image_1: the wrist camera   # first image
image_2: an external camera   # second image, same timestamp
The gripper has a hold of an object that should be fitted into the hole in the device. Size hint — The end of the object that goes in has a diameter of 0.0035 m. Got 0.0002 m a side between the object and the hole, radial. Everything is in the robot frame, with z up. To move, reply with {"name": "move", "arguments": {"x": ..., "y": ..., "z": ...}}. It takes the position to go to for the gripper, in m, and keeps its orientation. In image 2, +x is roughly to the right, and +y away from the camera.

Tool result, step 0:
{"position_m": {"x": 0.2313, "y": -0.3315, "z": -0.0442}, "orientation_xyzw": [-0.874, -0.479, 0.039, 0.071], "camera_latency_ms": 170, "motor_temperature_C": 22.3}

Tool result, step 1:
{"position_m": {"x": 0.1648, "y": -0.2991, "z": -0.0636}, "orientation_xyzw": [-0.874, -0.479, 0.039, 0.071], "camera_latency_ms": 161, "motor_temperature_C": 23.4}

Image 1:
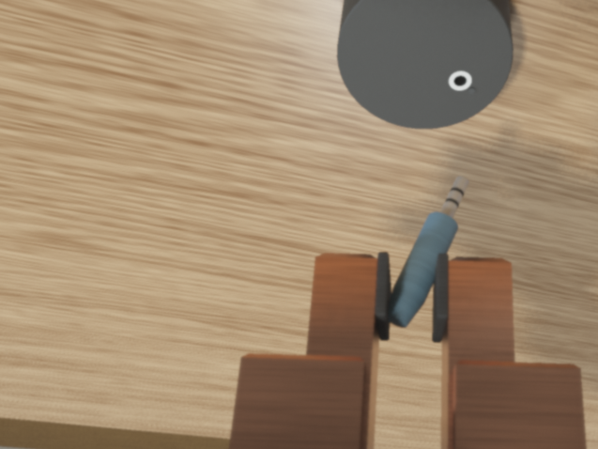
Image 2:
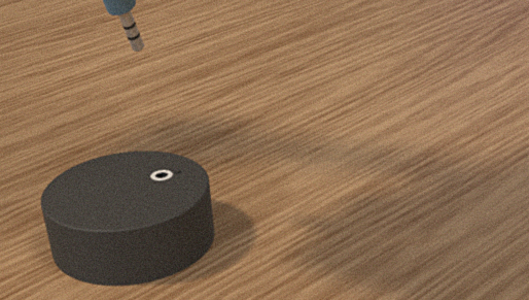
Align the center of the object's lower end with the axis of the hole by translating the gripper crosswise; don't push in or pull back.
{"name": "move", "arguments": {"x": 0.1664, "y": -0.3001, "z": -0.0636}}
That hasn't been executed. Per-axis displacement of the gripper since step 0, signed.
{"x": -0.0665, "y": 0.0324, "z": -0.0194}
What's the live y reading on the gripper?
-0.2991
